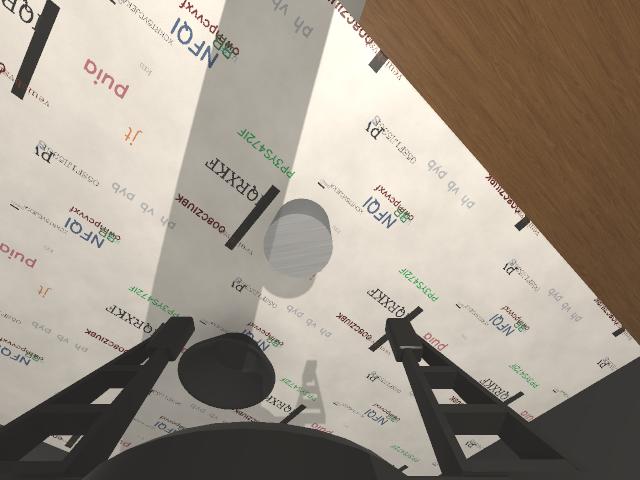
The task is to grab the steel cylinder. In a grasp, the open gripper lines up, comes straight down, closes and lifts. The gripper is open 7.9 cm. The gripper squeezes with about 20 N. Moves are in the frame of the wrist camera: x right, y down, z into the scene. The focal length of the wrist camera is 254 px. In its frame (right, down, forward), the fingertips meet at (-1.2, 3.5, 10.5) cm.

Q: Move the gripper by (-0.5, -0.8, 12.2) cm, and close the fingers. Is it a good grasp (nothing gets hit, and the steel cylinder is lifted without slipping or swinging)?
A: No

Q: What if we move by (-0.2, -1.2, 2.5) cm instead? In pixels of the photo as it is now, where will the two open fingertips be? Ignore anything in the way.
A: (215, 284) and (369, 285)

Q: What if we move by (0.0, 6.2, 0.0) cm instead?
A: (194, 472) and (385, 471)

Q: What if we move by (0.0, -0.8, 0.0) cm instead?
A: (194, 304) and (385, 305)

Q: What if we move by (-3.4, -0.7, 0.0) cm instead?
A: (113, 305) and (304, 306)

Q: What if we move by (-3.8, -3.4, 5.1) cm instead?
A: (173, 240) and (302, 241)

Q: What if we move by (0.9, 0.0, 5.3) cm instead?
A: (250, 295) and (376, 296)

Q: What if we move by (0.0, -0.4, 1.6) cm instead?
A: (211, 304) and (376, 306)

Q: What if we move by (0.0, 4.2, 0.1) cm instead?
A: (196, 422) and (384, 422)
